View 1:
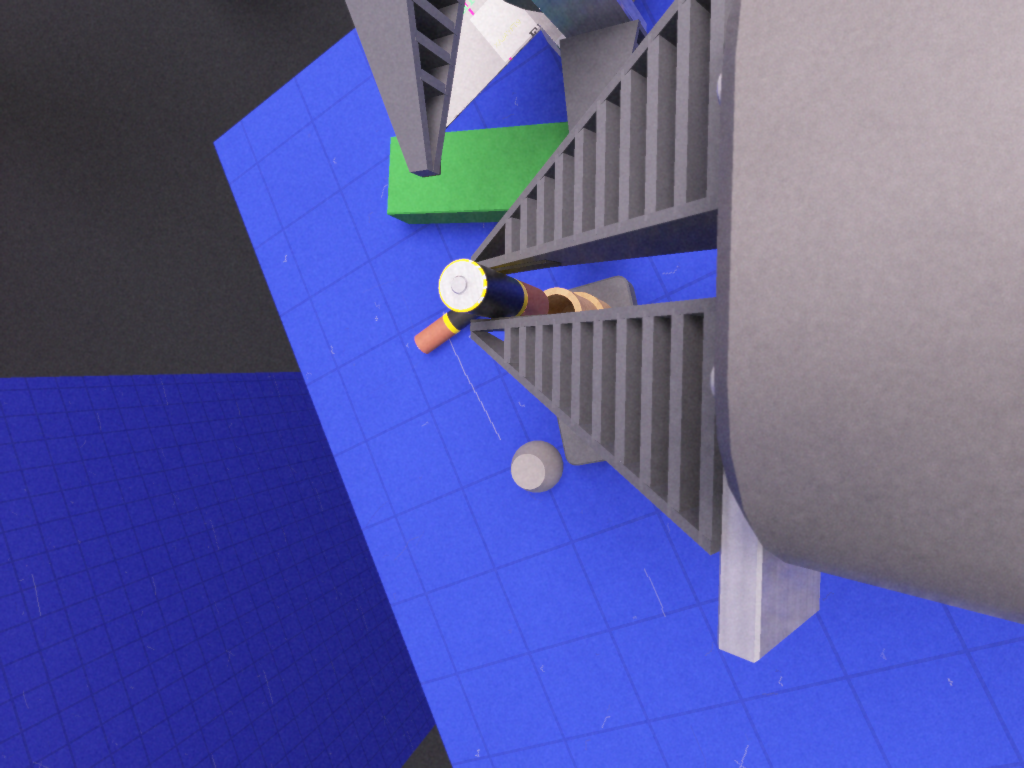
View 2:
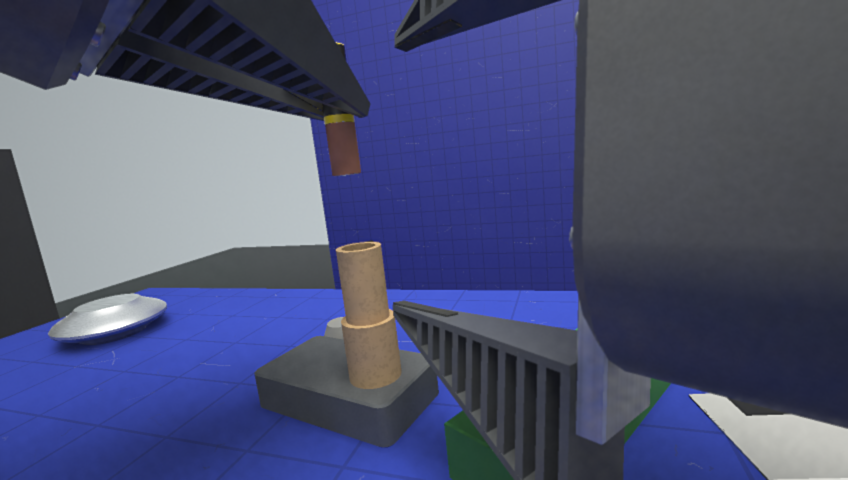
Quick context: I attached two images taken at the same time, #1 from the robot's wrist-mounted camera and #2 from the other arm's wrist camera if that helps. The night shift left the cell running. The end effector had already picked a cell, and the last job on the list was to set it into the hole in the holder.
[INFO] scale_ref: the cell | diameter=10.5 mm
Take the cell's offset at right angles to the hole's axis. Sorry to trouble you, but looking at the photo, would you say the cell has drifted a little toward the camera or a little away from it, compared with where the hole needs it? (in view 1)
toward
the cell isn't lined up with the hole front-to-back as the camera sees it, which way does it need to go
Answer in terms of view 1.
back, away from the camera
